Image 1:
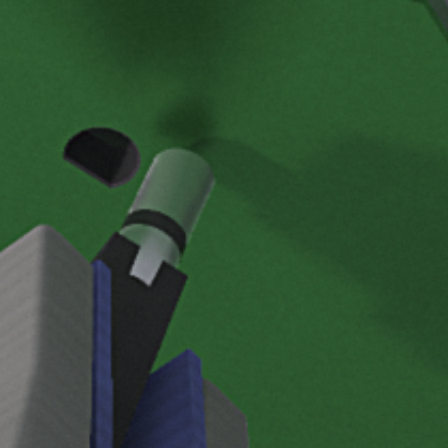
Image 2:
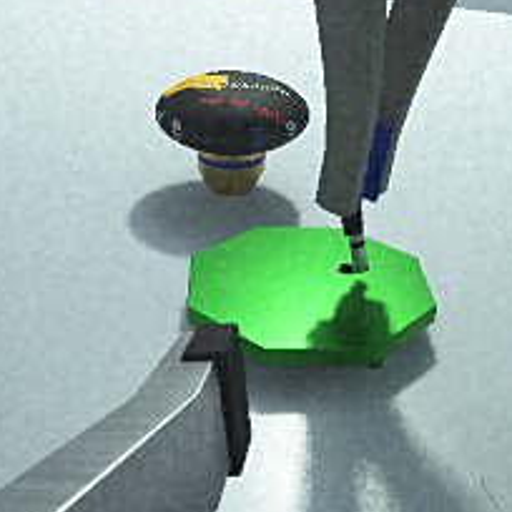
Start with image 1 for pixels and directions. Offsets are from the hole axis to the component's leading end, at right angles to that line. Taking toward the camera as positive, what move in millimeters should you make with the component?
-1.7 mm
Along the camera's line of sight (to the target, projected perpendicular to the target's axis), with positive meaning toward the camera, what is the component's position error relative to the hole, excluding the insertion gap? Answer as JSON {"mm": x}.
{"mm": 1.7}
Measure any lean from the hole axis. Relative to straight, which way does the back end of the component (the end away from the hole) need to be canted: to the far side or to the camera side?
Camera side
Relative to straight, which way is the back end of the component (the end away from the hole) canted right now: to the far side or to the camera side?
Far side
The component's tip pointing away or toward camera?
toward
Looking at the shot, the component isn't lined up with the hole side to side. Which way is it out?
Right
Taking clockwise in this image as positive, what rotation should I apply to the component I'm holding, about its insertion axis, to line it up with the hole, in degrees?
+9.2°
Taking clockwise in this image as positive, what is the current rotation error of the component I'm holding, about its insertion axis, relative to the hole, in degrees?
-9.2°
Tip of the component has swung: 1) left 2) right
2
